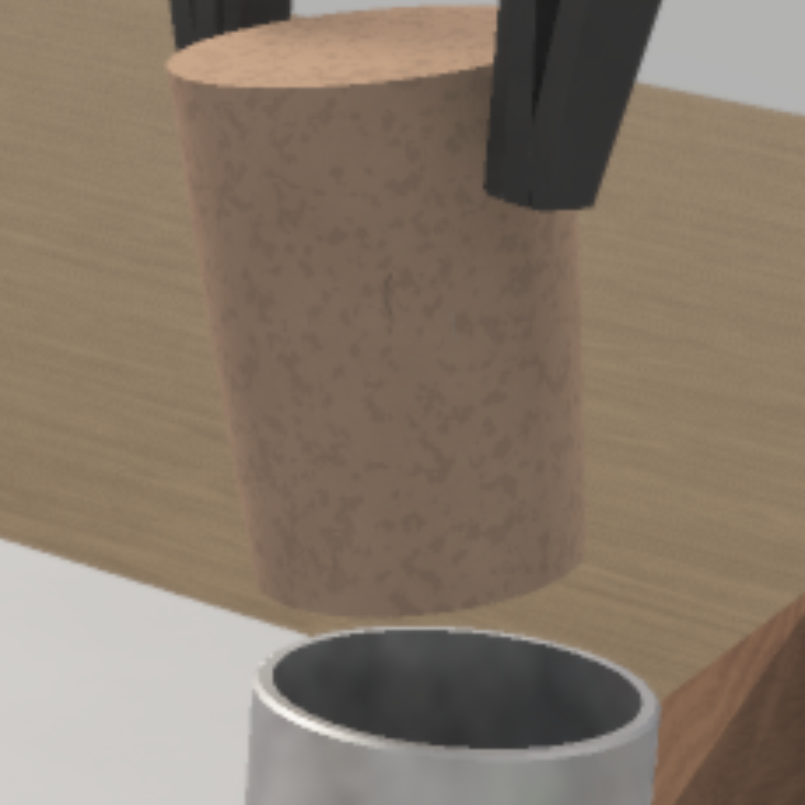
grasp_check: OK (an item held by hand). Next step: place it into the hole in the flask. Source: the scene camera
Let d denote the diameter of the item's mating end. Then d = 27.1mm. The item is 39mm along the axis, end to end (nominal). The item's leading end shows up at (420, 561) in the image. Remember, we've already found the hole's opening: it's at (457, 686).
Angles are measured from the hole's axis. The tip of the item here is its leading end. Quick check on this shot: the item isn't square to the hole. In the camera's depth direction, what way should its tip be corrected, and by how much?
Toward the camera, 2.1°
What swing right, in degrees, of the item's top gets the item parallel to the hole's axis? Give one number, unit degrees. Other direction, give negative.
9.7
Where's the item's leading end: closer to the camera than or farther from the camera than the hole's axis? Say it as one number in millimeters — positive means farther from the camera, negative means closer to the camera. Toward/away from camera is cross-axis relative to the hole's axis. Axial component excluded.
4
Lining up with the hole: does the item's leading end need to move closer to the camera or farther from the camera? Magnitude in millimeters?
4 mm closer
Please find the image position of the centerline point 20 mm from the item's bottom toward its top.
(394, 301)
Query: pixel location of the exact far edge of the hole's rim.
(460, 631)
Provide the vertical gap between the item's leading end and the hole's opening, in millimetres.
8
